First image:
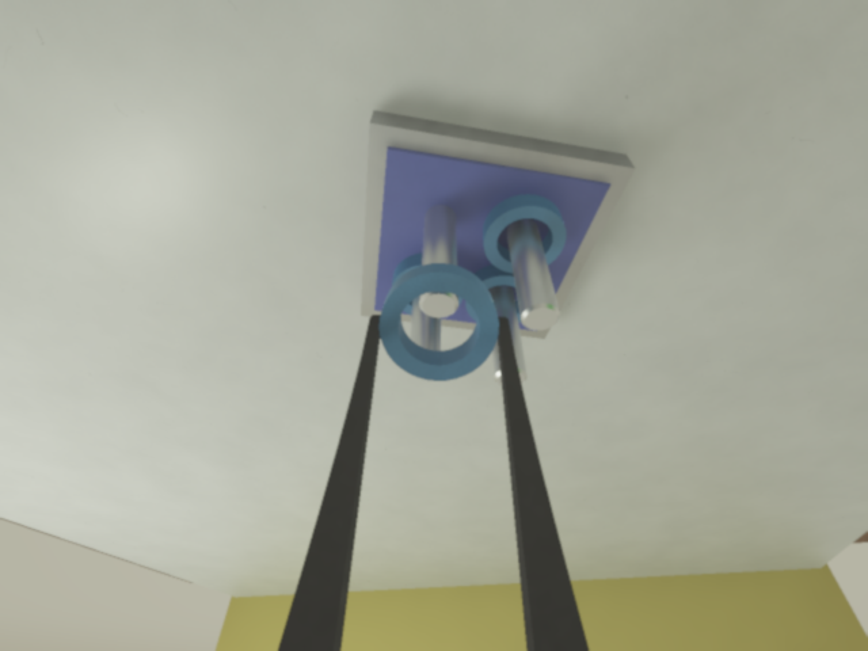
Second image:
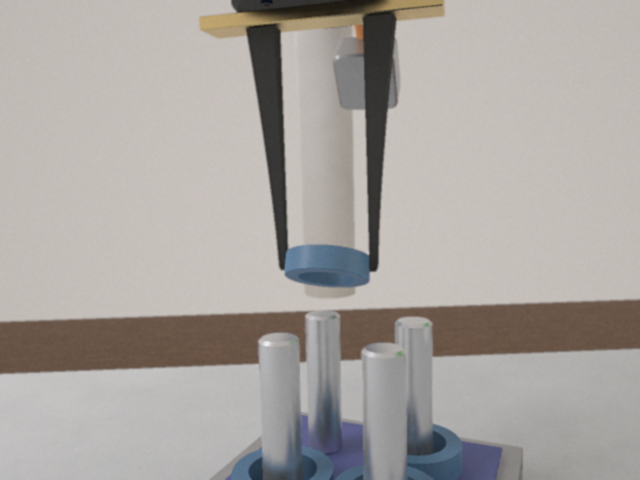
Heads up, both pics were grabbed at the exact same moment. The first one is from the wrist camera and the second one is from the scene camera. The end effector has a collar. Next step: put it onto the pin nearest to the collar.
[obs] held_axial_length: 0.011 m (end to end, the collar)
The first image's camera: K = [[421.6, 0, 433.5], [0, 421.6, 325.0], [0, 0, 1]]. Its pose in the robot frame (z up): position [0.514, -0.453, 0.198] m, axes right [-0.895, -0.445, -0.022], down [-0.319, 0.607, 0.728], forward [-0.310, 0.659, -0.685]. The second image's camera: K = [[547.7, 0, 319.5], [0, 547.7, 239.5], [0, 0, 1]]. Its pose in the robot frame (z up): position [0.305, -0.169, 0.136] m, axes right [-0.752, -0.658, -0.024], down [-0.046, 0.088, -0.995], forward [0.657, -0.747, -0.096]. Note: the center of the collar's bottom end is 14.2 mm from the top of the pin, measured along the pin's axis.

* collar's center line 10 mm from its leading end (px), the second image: (328, 257)
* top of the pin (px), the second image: (322, 313)
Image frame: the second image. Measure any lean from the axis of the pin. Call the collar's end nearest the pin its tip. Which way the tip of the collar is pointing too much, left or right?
It points too much to the left.
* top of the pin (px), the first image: (438, 306)
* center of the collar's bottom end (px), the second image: (326, 278)
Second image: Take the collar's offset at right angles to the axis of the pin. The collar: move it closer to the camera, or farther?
Closer
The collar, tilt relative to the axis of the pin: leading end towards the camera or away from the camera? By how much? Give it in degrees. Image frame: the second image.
towards, 22°
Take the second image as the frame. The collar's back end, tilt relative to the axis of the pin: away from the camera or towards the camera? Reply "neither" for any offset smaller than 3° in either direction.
away
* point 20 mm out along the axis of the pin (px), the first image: (437, 345)
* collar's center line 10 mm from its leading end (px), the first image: (438, 328)
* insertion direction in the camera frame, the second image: [0.02, 1.00, 0.10]
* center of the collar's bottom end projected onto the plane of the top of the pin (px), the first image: (439, 289)
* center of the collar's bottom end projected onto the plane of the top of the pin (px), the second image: (327, 309)
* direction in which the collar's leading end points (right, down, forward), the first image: [0.01, -0.41, 0.91]
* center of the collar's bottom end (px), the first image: (439, 317)
